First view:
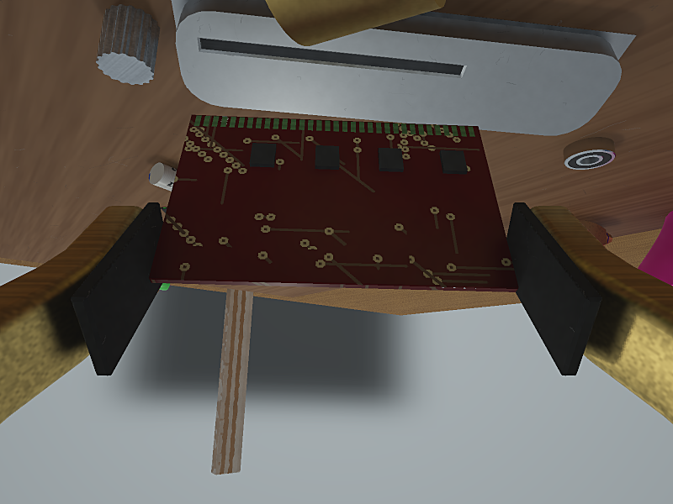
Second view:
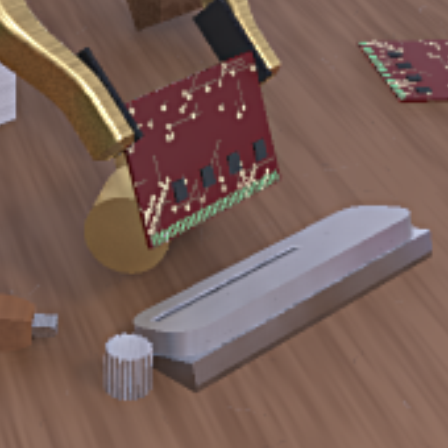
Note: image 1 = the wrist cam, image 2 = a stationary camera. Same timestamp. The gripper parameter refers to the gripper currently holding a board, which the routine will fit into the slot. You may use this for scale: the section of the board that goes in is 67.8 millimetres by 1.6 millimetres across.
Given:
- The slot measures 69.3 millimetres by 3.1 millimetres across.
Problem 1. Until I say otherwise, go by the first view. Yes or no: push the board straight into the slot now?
No. Swing the board's rear end 4° to the far side, pivoting on its leading end. Twist it 4° clockwise, as seen from its rear end. Then push it straight in.

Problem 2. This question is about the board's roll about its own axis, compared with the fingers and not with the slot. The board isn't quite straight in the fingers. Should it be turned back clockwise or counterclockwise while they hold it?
It should be turned back counterclockwise, 3 degrees.

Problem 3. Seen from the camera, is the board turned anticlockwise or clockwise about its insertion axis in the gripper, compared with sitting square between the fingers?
Clockwise

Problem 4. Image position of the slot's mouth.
[335, 58]

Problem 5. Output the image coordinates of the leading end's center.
[336, 122]

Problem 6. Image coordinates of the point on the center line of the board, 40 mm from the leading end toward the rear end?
[336, 262]

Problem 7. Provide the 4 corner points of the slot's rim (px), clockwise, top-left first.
[199, 39], [464, 66], [460, 76], [201, 50]

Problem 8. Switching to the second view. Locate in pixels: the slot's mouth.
[229, 281]

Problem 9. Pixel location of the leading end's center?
[217, 213]

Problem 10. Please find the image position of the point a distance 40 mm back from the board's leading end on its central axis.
[189, 93]

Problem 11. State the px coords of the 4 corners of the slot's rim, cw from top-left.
[151, 319], [293, 245], [300, 246], [158, 320]

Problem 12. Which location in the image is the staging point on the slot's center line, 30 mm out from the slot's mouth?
[213, 194]

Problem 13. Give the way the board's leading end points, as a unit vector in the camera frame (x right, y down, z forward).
[0.23, 0.95, 0.20]

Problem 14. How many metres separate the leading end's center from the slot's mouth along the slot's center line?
0.0234 m

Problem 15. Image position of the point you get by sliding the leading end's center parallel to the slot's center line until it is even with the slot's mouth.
[230, 281]

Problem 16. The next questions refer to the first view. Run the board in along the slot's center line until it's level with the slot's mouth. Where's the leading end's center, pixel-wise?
[335, 59]
